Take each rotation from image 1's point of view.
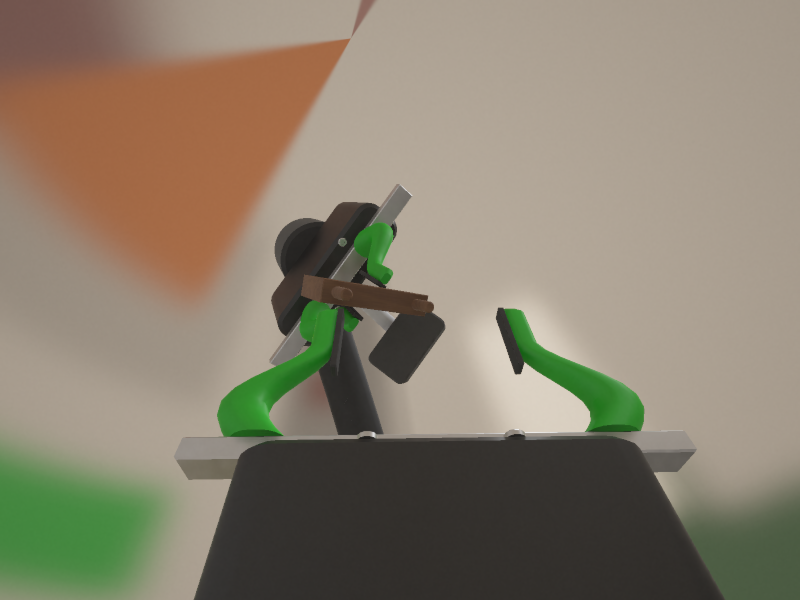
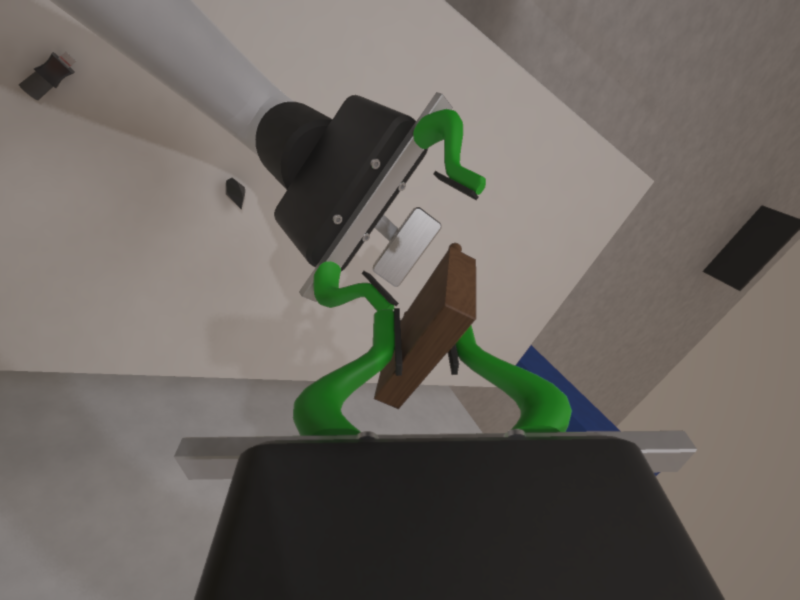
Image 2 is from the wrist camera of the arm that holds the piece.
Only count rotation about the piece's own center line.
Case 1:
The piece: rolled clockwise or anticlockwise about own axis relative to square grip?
anticlockwise
